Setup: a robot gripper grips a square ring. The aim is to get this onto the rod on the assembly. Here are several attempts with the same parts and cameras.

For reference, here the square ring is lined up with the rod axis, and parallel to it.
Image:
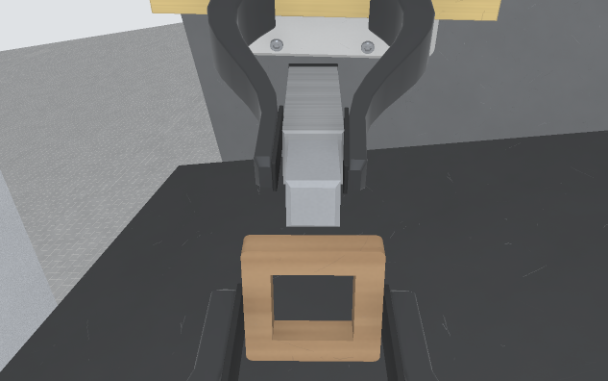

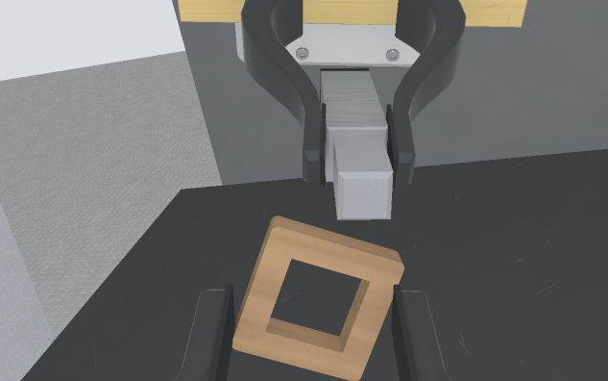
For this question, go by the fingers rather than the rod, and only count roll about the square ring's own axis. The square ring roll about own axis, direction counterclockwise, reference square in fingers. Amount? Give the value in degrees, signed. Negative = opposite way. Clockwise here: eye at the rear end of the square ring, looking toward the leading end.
-19

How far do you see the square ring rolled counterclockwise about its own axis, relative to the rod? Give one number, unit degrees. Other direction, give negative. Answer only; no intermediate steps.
-19

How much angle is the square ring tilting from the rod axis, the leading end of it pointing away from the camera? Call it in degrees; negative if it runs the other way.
8

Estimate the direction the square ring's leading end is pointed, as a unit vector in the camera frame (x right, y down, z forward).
[-0.06, -0.20, 0.98]

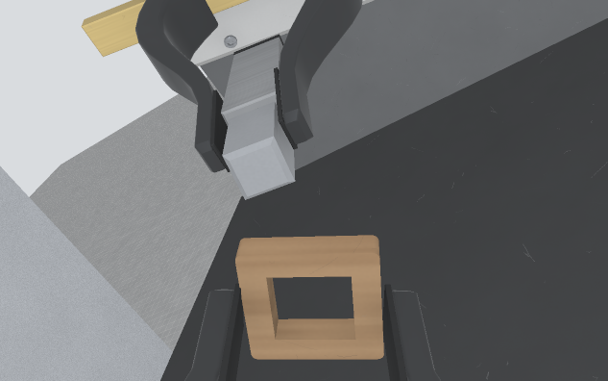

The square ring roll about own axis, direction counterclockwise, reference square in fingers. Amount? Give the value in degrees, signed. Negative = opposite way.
5

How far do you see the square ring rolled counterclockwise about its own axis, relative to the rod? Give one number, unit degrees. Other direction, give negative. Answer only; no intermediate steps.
-17

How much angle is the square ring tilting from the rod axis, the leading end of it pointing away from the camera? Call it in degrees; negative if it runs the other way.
-4

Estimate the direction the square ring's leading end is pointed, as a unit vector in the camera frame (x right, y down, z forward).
[0.07, -0.43, 0.90]

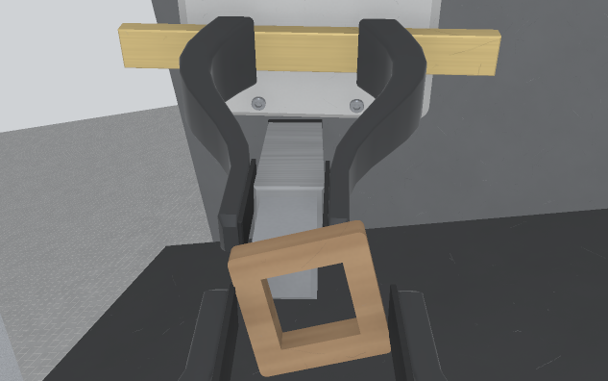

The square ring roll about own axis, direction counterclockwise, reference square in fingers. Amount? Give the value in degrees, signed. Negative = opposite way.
13

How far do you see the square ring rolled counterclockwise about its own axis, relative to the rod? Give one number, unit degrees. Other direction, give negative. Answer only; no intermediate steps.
13

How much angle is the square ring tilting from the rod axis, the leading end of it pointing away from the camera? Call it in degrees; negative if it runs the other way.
0

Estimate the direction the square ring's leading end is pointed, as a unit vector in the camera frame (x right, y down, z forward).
[0.01, -0.26, 0.97]

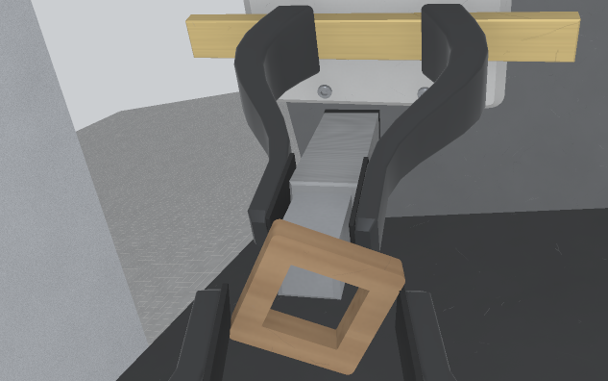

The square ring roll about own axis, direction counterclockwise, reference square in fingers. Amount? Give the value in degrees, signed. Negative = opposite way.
-22

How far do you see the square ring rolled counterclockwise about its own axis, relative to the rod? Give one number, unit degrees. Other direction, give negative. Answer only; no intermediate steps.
-26

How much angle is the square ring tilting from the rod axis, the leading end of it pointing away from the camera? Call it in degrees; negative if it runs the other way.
-2

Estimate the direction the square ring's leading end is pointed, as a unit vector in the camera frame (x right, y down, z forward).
[0.01, -0.39, 0.92]

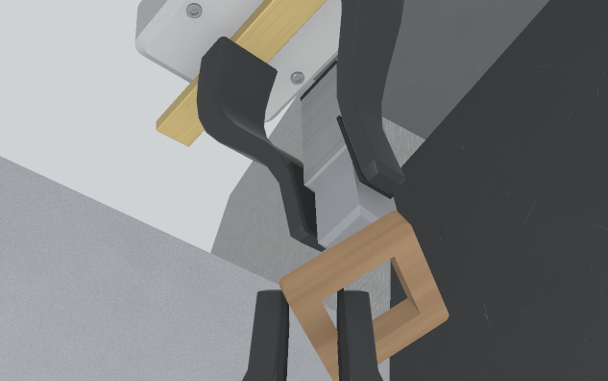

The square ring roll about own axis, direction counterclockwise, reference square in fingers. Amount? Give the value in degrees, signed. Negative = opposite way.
24

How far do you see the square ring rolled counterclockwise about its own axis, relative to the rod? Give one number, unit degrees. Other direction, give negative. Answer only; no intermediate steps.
-26

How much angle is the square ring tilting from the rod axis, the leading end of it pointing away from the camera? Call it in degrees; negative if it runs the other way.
3

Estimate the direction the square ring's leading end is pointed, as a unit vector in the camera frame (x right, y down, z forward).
[-0.32, -0.29, 0.90]

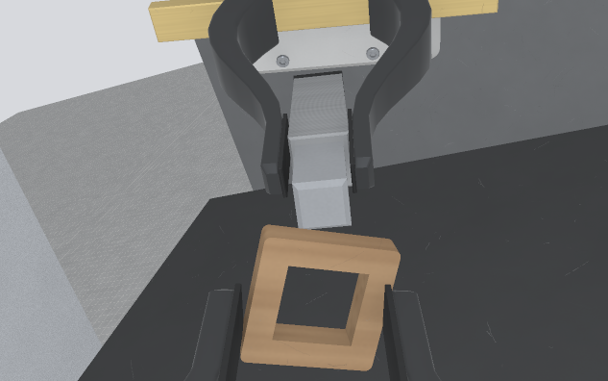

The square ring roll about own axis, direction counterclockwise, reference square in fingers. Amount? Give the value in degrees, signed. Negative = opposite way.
-12

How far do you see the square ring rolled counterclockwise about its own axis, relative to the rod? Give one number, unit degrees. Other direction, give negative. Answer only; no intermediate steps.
-19

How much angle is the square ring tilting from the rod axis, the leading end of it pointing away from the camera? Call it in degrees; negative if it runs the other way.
5

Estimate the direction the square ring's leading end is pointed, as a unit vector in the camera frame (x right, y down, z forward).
[-0.15, -0.25, 0.96]

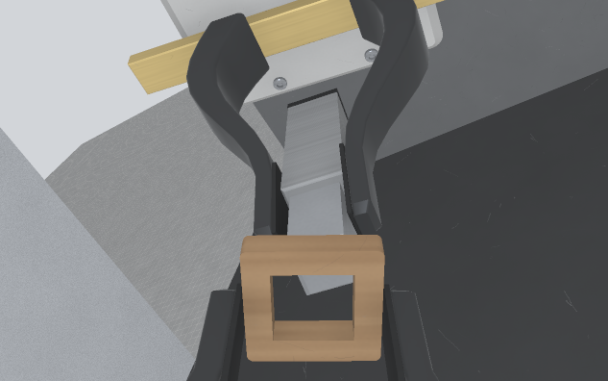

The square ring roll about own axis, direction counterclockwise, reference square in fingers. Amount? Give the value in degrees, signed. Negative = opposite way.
1

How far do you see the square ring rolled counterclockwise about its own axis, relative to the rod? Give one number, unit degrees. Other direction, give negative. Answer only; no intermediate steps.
-19

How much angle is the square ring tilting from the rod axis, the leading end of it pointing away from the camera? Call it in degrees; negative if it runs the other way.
0

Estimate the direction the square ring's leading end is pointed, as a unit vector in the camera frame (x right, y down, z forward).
[0.01, -0.39, 0.92]
